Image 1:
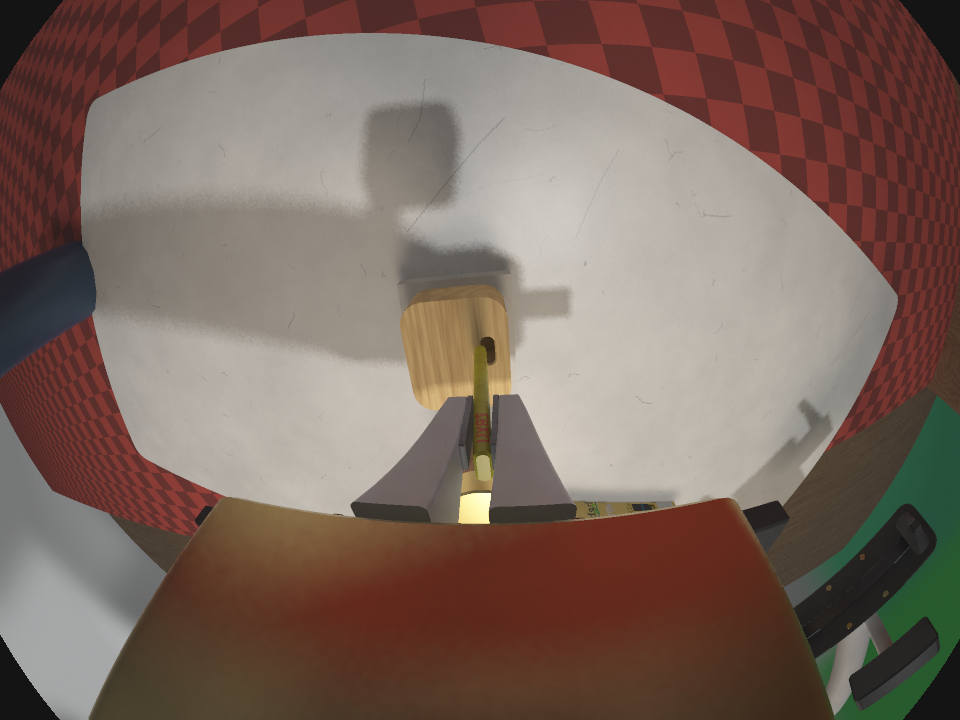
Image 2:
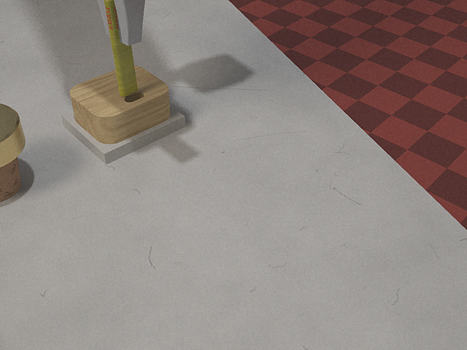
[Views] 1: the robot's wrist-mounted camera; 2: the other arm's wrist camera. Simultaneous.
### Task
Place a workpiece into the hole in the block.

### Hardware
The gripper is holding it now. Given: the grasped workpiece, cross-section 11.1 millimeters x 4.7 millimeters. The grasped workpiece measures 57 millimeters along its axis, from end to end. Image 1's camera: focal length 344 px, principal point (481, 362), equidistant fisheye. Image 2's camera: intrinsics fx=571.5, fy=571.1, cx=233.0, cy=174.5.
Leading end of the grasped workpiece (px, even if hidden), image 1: (480, 357)
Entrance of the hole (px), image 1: (488, 350)
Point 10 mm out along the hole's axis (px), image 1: (488, 363)
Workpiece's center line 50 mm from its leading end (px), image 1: (483, 448)
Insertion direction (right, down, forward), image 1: [0.00, -0.46, 0.89]
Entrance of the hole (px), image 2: (134, 97)
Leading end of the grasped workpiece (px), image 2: (129, 93)
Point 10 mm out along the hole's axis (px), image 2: (132, 81)
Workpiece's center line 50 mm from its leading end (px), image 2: (116, 10)
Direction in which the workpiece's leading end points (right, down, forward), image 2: [0.01, 0.74, 0.68]
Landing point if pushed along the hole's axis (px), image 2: (129, 95)
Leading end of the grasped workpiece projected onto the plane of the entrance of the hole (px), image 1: (480, 355)

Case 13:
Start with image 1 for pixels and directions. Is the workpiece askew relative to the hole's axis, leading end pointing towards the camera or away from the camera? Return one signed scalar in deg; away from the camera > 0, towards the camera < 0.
-1.8

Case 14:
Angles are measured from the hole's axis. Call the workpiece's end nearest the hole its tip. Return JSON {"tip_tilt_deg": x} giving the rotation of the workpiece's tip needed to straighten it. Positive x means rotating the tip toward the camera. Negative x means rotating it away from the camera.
{"tip_tilt_deg": -1.8}

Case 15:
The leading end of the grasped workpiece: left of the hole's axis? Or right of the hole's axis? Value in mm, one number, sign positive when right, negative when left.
-2.9

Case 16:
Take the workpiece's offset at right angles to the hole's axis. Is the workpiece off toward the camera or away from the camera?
away from the camera

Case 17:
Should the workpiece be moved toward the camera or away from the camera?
toward the camera

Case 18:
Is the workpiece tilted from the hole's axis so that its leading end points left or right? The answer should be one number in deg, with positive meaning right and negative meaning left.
-0.9

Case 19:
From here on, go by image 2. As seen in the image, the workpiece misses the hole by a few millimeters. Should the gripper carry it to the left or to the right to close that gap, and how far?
To the right, 2.9 mm
